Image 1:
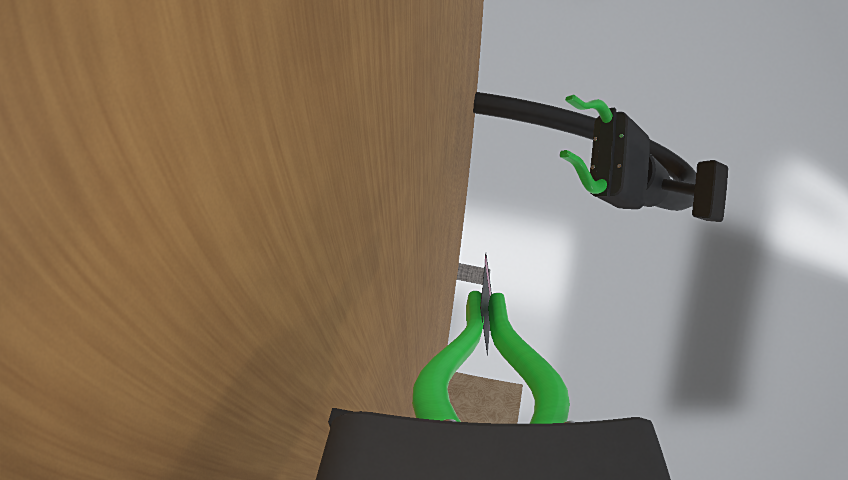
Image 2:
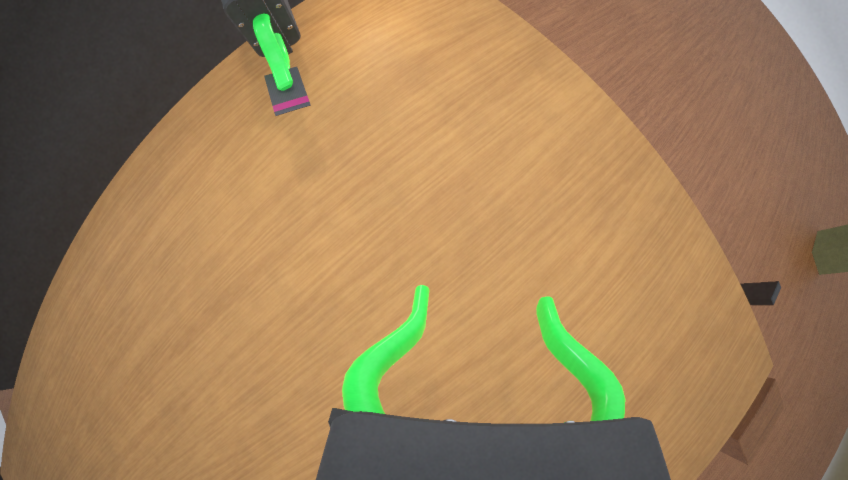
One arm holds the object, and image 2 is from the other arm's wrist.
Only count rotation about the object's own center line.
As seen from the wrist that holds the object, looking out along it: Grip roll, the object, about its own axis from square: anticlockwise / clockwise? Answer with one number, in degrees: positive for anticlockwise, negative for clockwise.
16.9
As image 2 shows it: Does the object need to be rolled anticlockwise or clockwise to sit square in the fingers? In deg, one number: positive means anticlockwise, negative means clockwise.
16.9
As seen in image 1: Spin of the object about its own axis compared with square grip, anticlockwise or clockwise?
Anticlockwise
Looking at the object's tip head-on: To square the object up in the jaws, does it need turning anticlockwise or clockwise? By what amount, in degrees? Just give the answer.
16.9 degrees anticlockwise
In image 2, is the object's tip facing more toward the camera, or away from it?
Toward
